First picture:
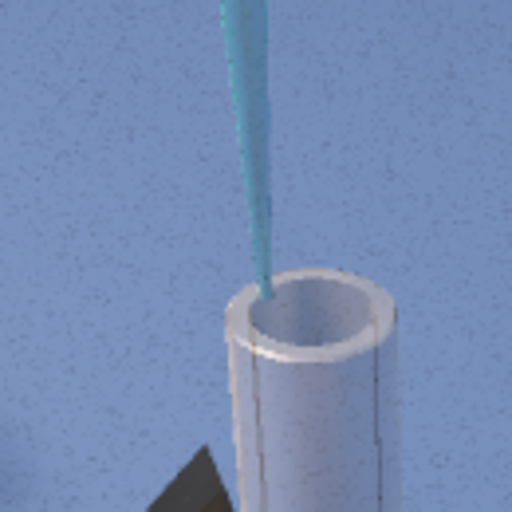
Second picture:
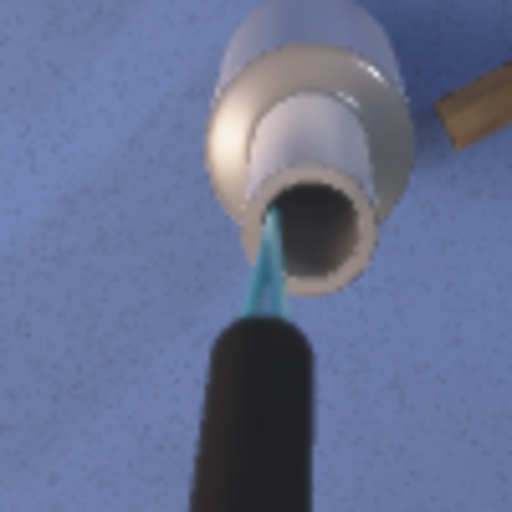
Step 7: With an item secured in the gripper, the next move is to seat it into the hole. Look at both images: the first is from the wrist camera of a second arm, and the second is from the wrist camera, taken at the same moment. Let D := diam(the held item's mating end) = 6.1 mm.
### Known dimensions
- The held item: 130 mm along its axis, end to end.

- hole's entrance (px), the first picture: (312, 311)
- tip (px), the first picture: (266, 298)
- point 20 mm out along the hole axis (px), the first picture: (301, 115)
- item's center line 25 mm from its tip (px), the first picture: (248, 59)
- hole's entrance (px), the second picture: (310, 230)
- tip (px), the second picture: (273, 213)
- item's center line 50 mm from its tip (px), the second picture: (262, 350)
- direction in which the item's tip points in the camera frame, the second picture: [0.06, -0.37, 0.93]
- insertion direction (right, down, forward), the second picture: [0.06, -0.30, 0.95]
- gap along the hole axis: 0.2 mm
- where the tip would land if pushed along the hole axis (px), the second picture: (273, 212)
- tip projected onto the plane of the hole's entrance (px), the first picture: (266, 299)
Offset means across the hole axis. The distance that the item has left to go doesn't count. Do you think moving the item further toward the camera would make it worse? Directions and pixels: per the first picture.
No
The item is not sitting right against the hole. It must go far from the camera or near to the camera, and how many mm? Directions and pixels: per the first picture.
Near to the camera, by 2.4 mm.
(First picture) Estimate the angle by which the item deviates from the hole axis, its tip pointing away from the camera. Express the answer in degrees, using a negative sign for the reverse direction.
4
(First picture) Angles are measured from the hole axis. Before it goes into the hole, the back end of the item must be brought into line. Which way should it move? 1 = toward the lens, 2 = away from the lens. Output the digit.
2
